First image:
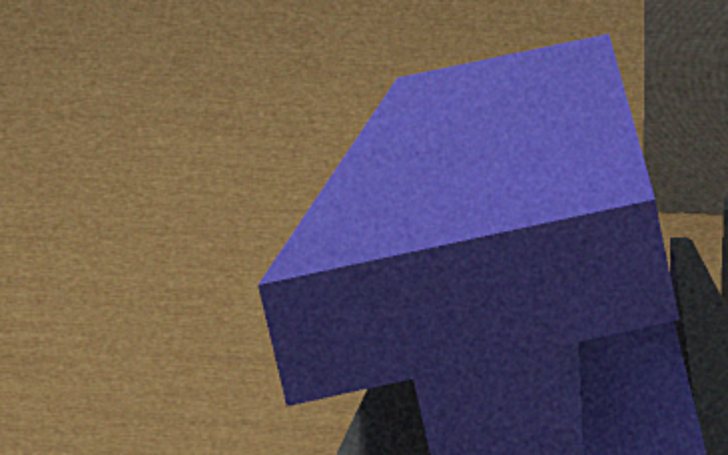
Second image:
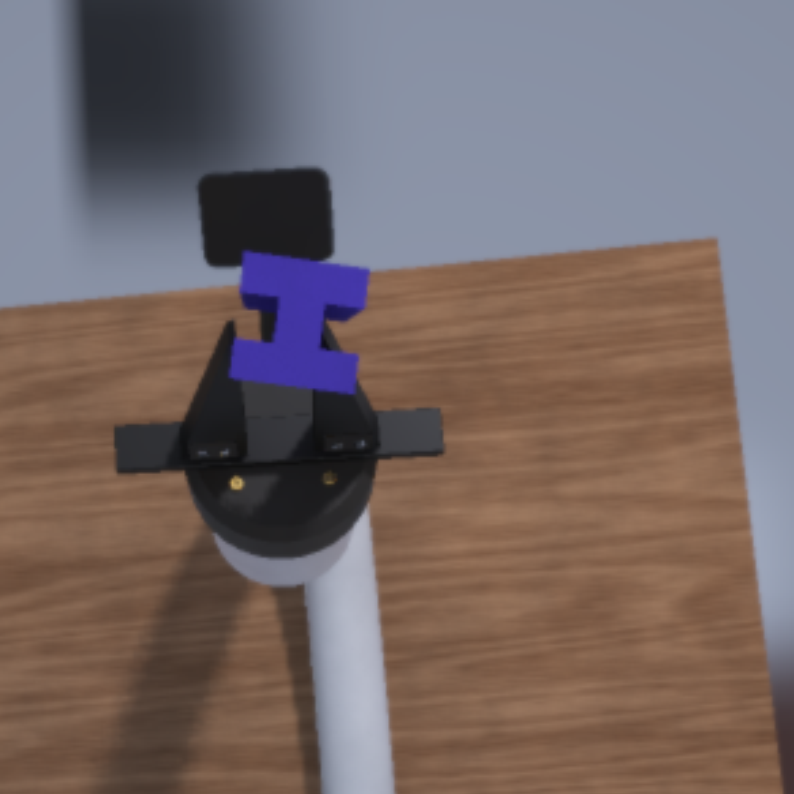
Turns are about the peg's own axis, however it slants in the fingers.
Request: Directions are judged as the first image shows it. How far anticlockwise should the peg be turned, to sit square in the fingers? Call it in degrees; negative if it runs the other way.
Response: -10.5
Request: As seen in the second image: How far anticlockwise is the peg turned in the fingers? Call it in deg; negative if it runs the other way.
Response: -10.5
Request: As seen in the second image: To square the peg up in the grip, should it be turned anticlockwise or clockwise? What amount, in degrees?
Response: 10.5 degrees anticlockwise
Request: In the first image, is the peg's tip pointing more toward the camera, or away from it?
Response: away
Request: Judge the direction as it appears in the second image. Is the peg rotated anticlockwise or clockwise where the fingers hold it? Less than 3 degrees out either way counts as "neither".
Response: clockwise
